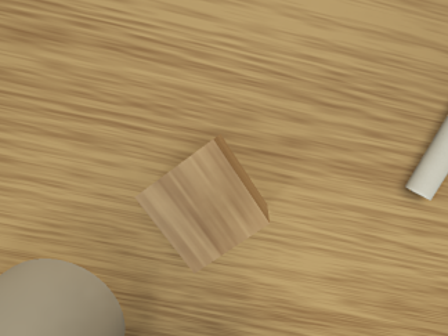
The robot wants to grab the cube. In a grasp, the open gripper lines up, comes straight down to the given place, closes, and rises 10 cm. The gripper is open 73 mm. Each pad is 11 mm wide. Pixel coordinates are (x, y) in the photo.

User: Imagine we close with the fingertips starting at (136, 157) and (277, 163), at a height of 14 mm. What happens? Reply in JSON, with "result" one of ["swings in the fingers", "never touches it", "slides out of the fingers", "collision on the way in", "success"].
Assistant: {"result": "slides out of the fingers"}
